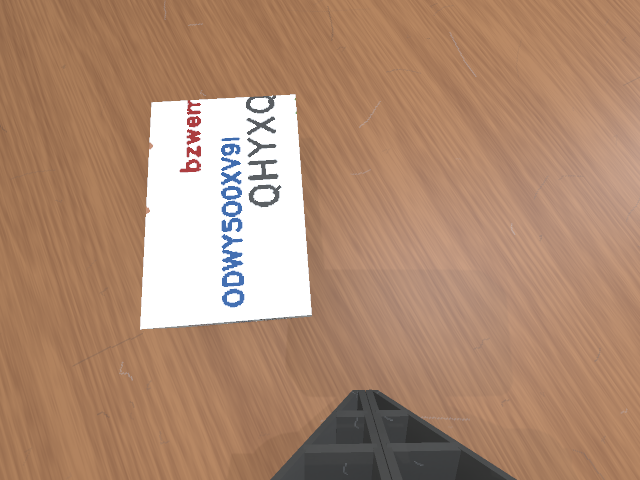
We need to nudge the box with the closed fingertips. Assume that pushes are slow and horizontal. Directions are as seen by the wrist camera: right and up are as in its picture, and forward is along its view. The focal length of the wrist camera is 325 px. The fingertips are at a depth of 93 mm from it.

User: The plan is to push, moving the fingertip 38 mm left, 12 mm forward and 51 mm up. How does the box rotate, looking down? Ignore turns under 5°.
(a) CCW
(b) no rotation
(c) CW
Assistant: b

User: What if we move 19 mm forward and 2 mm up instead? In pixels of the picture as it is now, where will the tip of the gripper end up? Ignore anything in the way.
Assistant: [356, 367]

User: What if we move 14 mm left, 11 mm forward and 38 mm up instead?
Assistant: [314, 264]
